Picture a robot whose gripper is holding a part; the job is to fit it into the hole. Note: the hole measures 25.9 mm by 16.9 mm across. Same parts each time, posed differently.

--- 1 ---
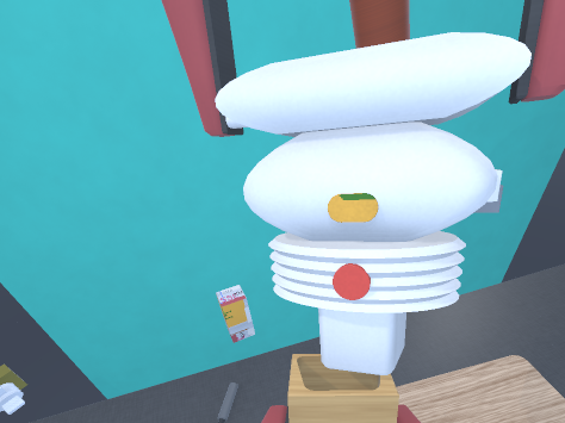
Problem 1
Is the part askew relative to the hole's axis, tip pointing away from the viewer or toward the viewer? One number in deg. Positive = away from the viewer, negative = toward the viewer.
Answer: 3
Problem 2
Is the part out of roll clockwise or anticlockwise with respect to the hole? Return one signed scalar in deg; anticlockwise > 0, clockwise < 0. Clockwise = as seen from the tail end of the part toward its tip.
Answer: -16
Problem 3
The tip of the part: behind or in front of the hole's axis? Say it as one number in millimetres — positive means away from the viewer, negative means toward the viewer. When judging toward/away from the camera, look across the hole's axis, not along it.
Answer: 4
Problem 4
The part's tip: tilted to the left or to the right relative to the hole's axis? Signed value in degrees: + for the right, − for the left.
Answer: 2
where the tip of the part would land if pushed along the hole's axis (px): x=359, y=364

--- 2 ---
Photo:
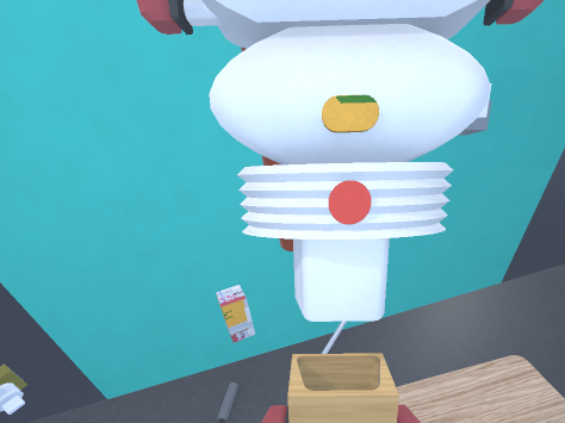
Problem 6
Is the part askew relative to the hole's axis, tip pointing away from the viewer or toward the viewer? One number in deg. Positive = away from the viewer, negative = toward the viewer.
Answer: 0
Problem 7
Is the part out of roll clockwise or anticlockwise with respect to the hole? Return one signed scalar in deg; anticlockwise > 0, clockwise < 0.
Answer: 0
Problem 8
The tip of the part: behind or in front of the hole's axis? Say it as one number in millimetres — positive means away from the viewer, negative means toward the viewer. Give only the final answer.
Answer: 0
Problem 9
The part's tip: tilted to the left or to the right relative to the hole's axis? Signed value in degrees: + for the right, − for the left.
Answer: 0
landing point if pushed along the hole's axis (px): x=339, y=371

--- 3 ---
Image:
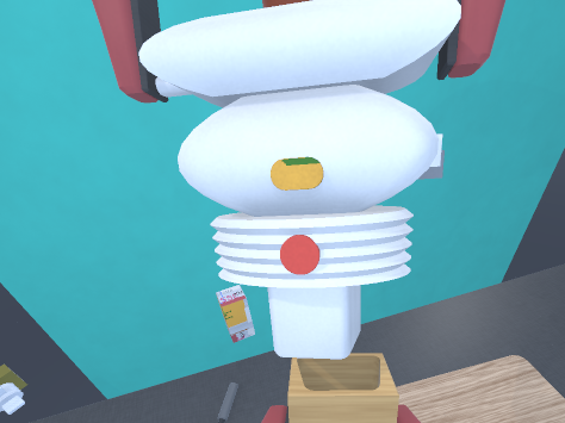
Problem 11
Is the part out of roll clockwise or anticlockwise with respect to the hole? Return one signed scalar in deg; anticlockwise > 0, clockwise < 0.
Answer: -8
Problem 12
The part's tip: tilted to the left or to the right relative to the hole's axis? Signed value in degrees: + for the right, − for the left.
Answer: 2
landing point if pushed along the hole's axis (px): x=315, y=371

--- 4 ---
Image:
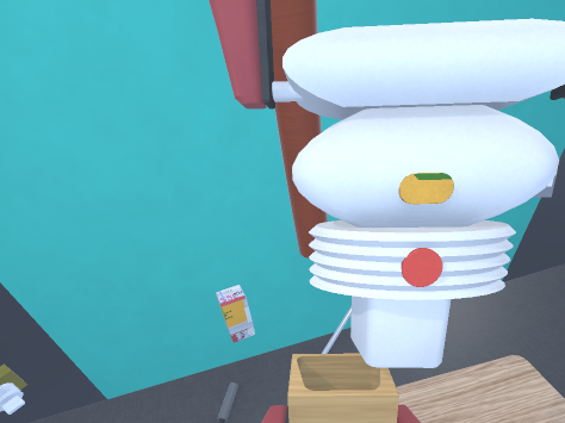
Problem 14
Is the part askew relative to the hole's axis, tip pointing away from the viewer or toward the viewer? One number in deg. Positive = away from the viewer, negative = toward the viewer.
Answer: 0
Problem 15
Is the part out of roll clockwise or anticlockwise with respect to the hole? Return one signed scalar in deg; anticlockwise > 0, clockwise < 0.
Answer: -2
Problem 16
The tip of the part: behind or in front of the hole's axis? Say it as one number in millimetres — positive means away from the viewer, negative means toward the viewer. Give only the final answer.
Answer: 4
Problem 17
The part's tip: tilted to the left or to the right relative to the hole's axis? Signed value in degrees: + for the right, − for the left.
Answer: 0
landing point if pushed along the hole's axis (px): x=395, y=370

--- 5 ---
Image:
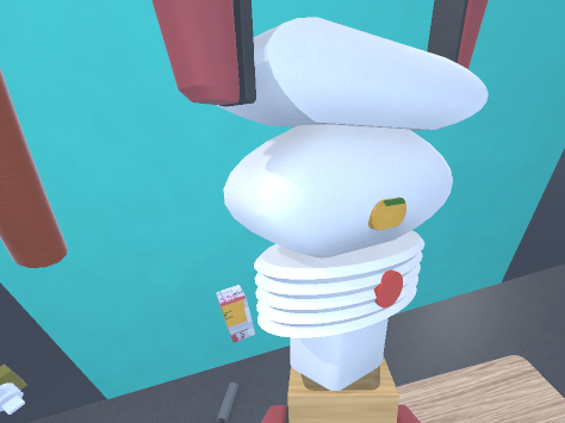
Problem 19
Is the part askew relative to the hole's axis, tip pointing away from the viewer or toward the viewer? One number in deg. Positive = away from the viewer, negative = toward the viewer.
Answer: 5
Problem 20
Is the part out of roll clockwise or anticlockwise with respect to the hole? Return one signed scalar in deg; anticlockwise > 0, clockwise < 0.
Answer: 39
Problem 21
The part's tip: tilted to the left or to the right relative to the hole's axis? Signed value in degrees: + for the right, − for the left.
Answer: -2
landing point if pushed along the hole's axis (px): x=340, y=371

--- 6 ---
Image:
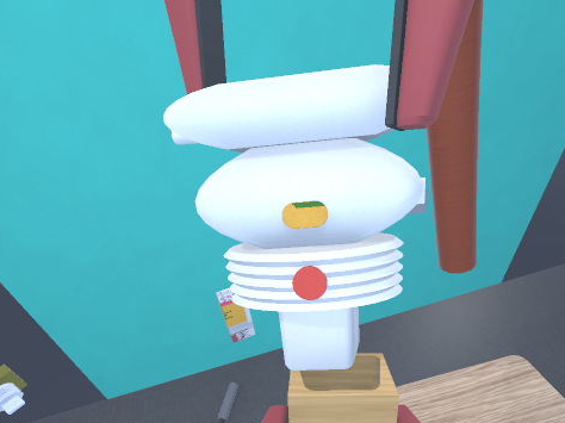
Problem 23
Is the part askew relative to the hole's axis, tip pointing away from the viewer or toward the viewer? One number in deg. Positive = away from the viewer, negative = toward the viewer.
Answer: 1
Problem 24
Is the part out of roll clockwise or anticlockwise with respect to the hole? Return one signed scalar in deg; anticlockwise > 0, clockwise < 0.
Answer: -4
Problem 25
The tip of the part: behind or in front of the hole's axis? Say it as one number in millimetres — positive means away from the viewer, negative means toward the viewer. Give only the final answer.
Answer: 7
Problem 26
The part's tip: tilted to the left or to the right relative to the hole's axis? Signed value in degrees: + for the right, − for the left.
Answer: 4
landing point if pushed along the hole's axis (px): x=320, y=357

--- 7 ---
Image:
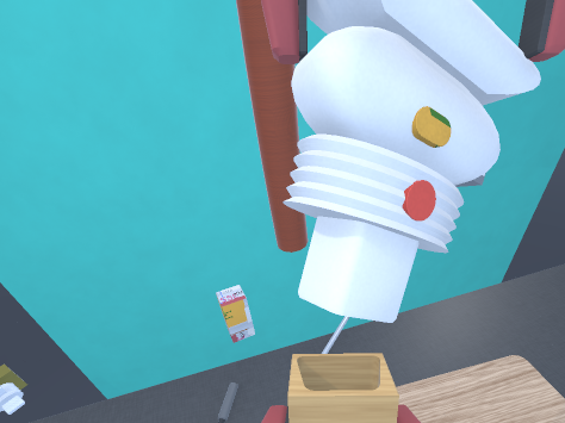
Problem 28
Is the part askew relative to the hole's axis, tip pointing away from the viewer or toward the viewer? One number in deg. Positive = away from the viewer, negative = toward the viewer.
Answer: -15
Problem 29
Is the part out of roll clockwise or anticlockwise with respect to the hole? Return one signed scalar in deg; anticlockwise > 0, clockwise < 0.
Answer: 26
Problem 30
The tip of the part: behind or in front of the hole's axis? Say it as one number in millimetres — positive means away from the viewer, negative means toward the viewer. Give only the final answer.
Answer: -2
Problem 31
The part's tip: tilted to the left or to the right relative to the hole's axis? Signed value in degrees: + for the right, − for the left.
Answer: -14
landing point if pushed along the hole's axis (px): x=347, y=376

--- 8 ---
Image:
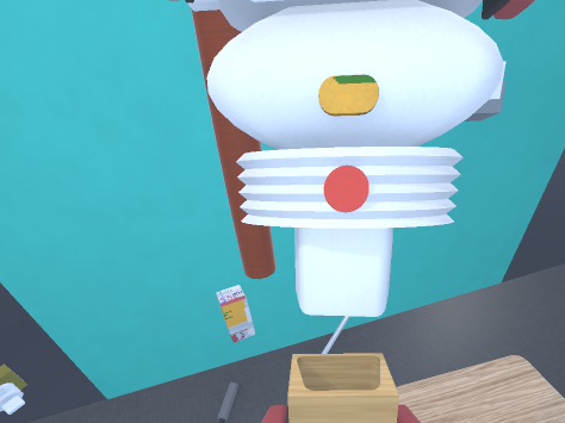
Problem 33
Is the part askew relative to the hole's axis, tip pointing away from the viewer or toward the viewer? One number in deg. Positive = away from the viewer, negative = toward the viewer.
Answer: -1
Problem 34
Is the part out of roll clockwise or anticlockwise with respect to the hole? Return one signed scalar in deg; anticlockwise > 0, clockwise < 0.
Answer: -5
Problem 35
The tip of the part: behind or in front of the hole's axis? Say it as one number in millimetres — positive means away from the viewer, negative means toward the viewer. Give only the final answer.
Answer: -3
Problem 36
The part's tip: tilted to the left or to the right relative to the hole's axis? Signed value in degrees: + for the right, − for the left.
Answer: 0
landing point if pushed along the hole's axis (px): x=340, y=376
